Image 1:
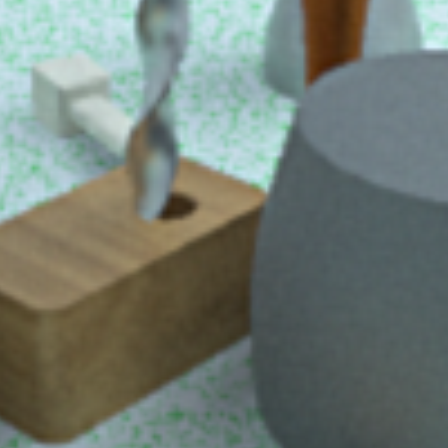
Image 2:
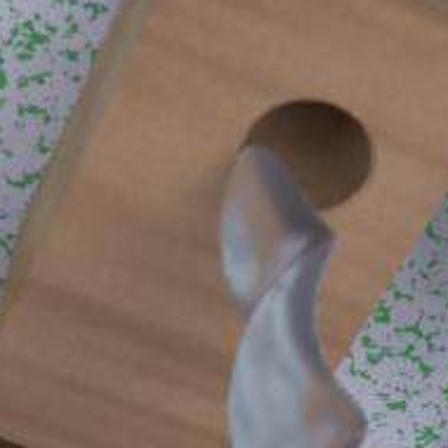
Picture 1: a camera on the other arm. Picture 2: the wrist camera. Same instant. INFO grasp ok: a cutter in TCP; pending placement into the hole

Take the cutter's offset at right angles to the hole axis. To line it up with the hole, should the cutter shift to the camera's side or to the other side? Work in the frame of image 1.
the other side

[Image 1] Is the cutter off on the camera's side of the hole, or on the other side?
the camera's side

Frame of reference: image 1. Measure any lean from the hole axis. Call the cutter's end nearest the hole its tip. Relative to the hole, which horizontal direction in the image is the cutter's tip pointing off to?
Left

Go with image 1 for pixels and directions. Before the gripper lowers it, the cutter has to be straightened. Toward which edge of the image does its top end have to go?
Left

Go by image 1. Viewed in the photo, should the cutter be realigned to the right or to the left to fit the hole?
Right

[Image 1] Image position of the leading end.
(146, 208)

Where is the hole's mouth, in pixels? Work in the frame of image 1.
(166, 205)

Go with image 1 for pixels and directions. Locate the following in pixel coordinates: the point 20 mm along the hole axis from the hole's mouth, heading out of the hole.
(166, 110)

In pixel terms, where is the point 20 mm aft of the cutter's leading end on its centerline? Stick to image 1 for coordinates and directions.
(154, 112)

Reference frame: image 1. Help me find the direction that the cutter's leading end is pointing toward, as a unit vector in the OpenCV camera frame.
[-0.06, 0.91, 0.41]

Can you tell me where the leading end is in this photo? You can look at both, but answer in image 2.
(274, 190)

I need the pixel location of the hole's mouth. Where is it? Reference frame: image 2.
(307, 160)

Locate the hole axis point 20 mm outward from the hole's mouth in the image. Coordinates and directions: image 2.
(304, 287)

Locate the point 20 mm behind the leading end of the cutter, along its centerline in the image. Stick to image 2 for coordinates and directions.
(286, 311)

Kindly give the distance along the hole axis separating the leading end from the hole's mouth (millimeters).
0

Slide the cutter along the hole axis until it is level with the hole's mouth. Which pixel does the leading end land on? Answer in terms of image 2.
(274, 188)

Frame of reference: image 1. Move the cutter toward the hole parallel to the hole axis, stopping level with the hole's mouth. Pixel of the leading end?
(146, 210)
